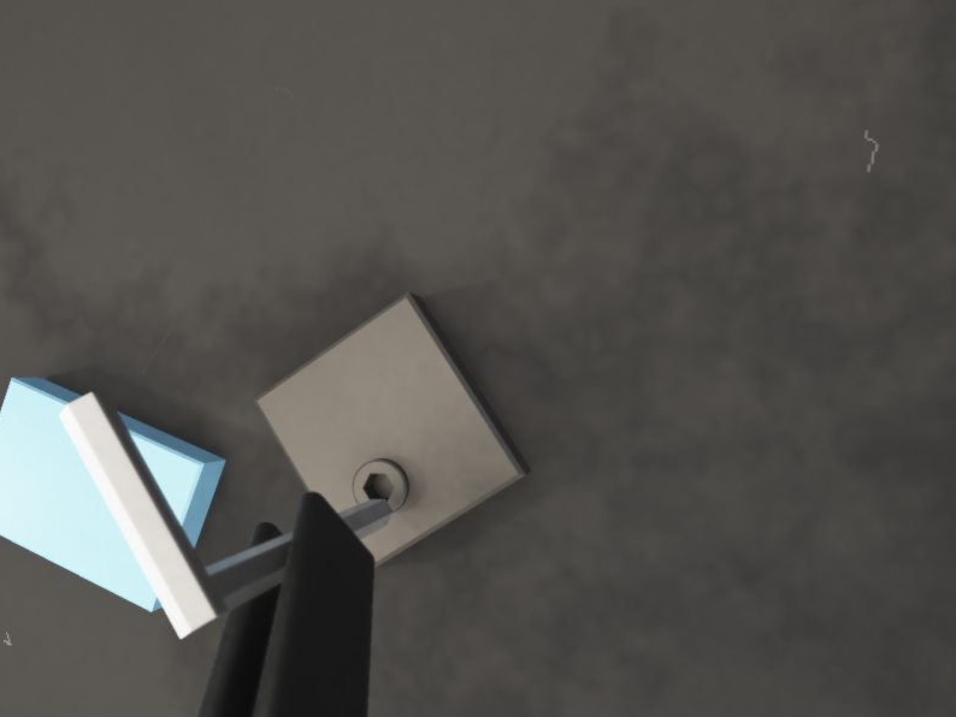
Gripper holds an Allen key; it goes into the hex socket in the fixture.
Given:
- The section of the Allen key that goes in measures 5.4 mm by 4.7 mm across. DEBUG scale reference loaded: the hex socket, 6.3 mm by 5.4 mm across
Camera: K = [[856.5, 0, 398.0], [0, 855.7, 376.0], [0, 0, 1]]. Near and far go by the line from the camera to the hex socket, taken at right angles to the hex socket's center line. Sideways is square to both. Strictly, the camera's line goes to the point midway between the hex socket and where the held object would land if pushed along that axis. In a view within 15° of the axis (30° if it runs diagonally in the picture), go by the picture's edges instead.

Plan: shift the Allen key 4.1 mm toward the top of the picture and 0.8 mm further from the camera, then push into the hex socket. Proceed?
Yes. It's already straight, so go ahead.
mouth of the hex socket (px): (378,487)
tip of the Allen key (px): (379,512)
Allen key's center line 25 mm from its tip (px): (333,534)
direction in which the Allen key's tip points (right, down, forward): [0.26, 0.02, 0.97]
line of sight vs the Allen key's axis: 18°
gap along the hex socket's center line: 7.4 mm
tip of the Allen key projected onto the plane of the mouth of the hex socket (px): (390,506)
